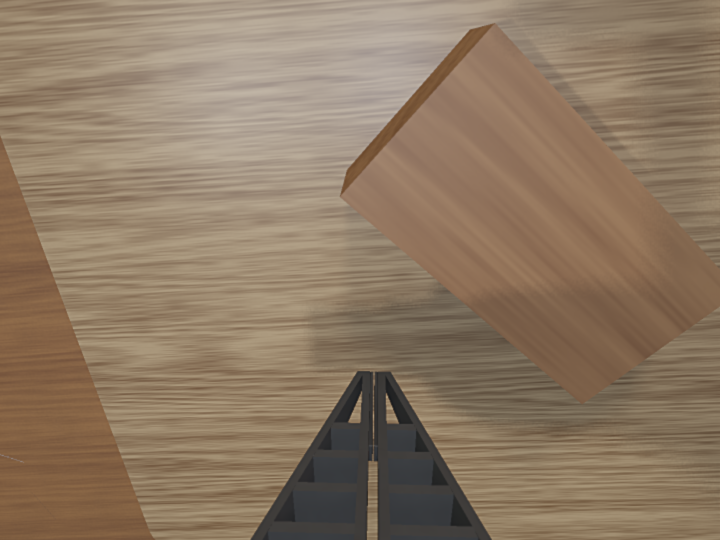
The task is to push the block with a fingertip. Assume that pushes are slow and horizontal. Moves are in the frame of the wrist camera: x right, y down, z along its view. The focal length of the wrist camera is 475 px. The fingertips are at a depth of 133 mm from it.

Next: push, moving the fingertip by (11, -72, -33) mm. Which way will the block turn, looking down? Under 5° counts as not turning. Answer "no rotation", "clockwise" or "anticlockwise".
clockwise
